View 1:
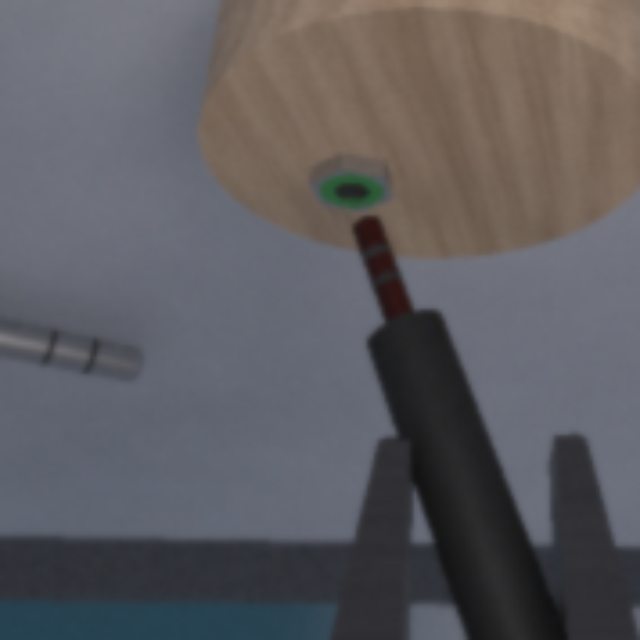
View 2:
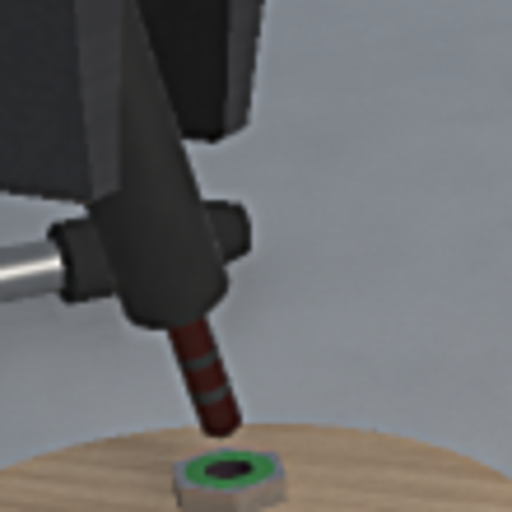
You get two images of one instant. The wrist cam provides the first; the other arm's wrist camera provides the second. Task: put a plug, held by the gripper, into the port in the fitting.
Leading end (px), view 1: (365, 221)
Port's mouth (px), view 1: (351, 191)
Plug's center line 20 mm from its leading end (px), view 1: (423, 382)
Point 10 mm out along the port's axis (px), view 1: (346, 269)
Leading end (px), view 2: (223, 428)
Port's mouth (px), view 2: (228, 469)
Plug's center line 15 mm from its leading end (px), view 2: (172, 284)
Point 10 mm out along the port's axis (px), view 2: (221, 355)
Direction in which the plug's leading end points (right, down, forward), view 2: [0.30, 0.72, 0.63]
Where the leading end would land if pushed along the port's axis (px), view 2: (226, 479)
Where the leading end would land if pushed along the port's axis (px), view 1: (367, 186)
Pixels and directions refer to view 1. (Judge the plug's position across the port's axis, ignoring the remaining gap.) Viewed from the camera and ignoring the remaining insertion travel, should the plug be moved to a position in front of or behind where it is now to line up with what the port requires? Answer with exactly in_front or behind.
behind
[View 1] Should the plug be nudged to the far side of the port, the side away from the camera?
Yes
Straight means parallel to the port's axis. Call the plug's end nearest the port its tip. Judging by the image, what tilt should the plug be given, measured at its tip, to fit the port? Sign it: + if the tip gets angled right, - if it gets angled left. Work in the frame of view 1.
21°
